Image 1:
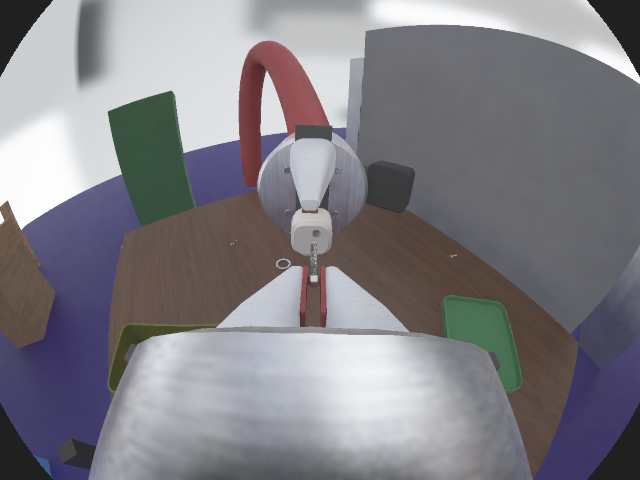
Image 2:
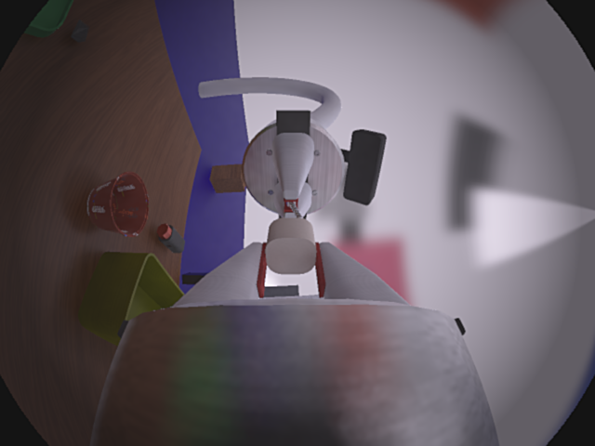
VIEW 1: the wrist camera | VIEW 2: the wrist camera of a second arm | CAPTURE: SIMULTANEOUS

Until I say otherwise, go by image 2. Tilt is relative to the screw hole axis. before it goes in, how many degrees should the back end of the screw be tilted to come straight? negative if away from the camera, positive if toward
-3°
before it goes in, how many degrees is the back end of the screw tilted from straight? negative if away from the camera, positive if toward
+3°
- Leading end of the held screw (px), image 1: (313, 244)
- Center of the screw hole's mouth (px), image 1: (316, 233)
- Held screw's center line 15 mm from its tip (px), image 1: (313, 273)
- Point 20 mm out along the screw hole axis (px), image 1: (316, 260)
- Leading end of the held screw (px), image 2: (300, 219)
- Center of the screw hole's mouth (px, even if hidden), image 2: (299, 230)
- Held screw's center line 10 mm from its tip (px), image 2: (295, 209)
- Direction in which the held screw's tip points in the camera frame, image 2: [0.29, 0.55, -0.78]
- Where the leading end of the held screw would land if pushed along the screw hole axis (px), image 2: (301, 232)
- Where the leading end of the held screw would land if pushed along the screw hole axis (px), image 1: (314, 231)
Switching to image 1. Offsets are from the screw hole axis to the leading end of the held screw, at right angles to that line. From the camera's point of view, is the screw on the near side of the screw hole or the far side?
The near side.
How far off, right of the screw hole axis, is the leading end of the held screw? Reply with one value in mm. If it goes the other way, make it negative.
-1.2
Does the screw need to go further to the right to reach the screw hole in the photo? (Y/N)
Y
